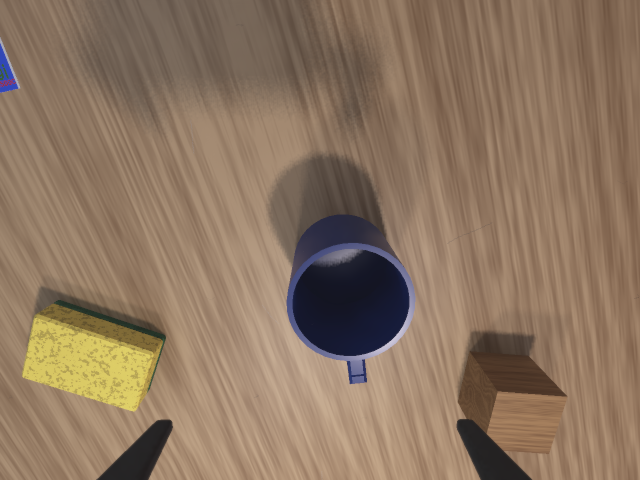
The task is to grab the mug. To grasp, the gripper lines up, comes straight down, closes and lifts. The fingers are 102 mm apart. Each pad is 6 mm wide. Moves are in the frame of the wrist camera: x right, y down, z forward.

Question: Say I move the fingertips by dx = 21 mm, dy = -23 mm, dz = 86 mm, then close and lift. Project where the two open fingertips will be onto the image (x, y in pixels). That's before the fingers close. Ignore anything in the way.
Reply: (266, 313) and (439, 313)

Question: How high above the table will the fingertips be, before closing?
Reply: 84 mm

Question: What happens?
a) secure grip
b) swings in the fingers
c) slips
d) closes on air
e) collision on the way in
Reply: d

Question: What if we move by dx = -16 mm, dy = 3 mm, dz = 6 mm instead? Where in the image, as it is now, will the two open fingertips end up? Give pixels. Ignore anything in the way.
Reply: (135, 424) and (406, 424)

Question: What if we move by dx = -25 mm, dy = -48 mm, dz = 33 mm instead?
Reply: (144, 279) and (373, 280)
